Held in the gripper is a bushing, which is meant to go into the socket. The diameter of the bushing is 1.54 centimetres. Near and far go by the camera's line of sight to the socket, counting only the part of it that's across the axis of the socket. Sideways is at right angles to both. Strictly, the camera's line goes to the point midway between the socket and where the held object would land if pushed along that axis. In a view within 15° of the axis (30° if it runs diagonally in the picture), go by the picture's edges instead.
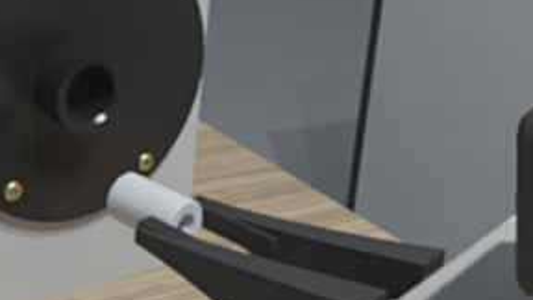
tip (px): (125,196)
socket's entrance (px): (93,94)
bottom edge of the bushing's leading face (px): (114,219)
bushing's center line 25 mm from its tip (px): (184,225)
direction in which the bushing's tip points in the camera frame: [-0.74, -0.21, 0.64]
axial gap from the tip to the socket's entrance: 26 mm
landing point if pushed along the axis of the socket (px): (80,167)
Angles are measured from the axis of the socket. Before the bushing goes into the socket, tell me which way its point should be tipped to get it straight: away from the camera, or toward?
Away
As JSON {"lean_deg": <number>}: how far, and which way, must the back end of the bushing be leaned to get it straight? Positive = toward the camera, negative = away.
{"lean_deg": 7}
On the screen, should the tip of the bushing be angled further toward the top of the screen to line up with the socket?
Yes
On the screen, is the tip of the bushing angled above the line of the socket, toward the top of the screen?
No
